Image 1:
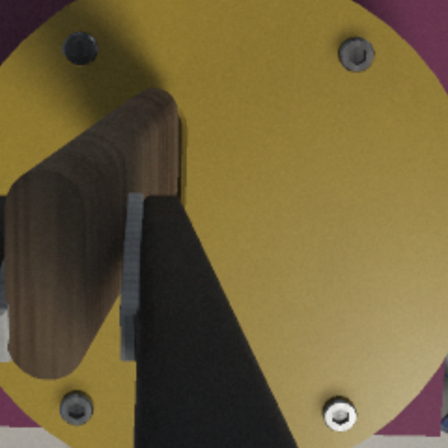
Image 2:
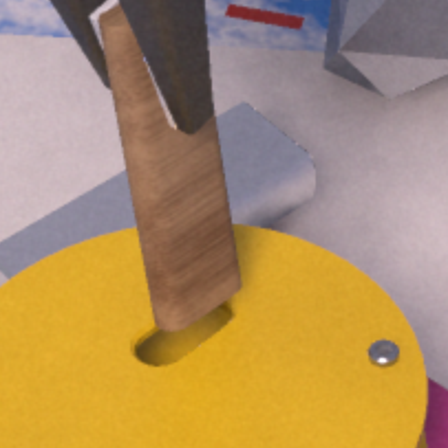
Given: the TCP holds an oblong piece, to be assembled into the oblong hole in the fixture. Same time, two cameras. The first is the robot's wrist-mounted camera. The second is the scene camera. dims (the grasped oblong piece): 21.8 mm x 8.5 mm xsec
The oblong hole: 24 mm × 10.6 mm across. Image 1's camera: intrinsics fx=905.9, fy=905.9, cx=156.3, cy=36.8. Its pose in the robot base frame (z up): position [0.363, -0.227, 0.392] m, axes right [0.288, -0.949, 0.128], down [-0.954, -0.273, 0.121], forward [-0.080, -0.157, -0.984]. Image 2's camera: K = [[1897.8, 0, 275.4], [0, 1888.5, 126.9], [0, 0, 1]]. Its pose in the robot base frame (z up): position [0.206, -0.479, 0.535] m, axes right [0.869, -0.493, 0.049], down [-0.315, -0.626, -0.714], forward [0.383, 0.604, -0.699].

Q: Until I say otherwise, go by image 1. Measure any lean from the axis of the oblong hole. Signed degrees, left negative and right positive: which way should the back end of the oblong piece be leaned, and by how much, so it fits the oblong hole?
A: +9°
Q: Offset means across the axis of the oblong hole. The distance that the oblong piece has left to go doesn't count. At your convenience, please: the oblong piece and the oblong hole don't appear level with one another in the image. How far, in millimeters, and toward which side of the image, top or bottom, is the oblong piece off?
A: Toward the top, 4 mm
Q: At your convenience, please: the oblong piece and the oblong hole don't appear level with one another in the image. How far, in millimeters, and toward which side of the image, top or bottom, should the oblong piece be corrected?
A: Toward the bottom, 4 mm
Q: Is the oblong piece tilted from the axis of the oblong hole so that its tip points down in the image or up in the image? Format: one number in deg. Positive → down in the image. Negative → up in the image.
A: 3
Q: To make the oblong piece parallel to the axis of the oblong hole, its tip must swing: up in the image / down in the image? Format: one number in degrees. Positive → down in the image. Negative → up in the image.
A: -3
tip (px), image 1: (154, 148)
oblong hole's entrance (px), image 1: (152, 165)
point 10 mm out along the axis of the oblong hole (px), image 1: (151, 180)
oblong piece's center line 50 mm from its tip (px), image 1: (90, 222)
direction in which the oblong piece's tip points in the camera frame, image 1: [0.16, -0.06, 0.99]
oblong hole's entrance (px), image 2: (184, 326)
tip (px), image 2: (198, 302)
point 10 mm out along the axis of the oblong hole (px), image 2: (180, 292)
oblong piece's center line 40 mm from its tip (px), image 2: (170, 138)
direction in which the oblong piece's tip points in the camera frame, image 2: [0.12, 0.85, 0.51]
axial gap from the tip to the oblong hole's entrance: 4 mm
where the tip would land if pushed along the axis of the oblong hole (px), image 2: (199, 316)
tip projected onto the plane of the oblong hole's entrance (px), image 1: (154, 142)
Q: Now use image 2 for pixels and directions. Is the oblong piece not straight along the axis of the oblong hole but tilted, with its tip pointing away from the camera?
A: no
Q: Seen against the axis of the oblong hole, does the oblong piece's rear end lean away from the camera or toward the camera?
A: away
